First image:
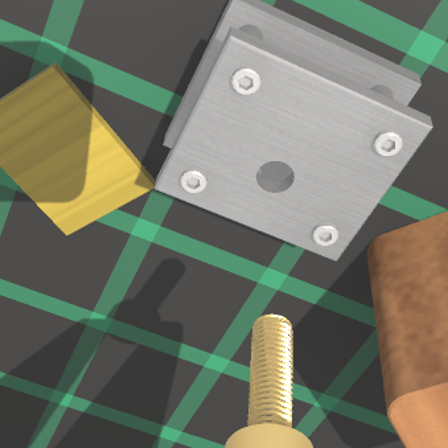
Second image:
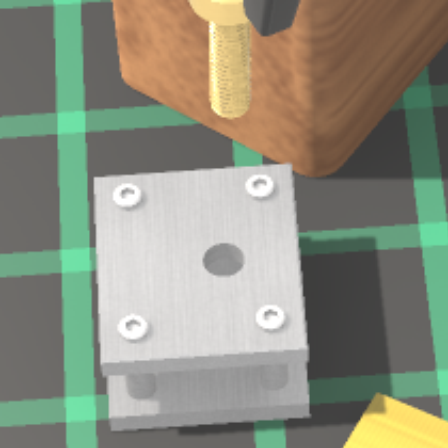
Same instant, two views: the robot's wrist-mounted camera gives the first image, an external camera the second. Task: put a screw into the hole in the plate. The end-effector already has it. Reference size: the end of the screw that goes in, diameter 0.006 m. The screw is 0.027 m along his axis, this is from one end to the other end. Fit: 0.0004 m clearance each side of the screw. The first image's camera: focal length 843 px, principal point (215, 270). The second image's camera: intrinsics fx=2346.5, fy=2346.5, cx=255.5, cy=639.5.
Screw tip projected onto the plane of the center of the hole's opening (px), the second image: (240, 253)
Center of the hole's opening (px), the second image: (223, 259)
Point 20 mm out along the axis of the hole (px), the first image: (274, 247)
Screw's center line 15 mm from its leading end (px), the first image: (270, 407)
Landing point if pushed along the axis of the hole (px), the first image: (273, 190)
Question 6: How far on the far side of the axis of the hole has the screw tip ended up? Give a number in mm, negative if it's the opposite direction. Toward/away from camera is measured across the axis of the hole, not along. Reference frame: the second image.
1.1
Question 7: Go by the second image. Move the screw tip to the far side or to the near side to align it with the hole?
Near side
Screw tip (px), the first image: (272, 327)
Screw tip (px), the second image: (230, 103)
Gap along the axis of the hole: 35.3 mm
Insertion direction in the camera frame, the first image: [0.06, -0.64, 0.76]
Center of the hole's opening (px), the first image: (275, 177)
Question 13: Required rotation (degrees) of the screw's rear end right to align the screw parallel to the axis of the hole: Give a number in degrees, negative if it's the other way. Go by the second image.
-2
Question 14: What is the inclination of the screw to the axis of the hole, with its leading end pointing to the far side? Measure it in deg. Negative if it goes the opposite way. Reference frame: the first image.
-2
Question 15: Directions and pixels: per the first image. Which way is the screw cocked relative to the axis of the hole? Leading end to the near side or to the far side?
Near side
